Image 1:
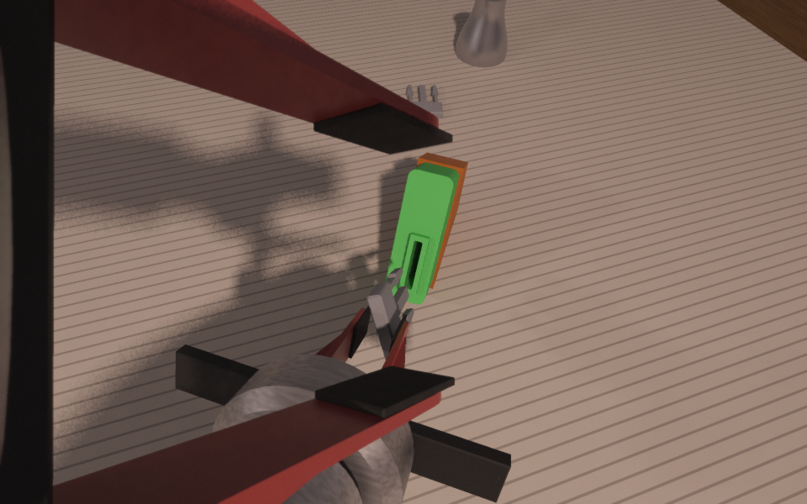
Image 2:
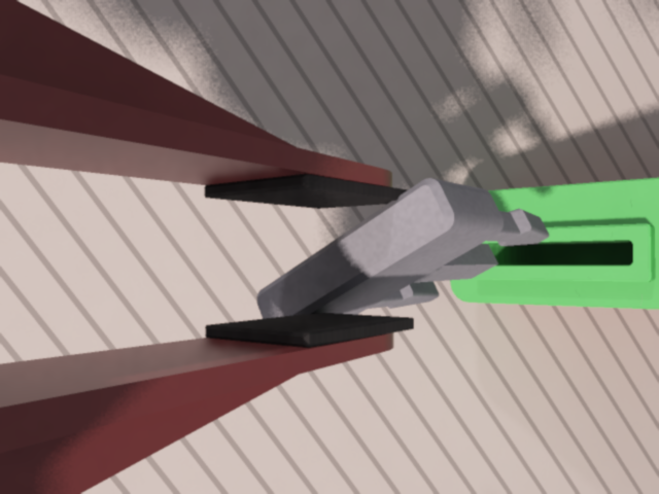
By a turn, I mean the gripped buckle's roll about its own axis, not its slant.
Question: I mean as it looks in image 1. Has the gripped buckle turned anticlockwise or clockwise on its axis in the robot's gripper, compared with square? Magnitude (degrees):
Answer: 27.1° anticlockwise
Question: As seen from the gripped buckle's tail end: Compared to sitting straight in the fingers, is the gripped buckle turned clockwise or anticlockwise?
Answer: anticlockwise
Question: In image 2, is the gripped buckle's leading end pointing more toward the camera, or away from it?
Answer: away
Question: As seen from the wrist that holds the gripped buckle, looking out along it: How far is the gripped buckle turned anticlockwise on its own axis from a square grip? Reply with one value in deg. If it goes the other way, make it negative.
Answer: 27.1
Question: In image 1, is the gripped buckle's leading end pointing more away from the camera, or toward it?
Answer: away
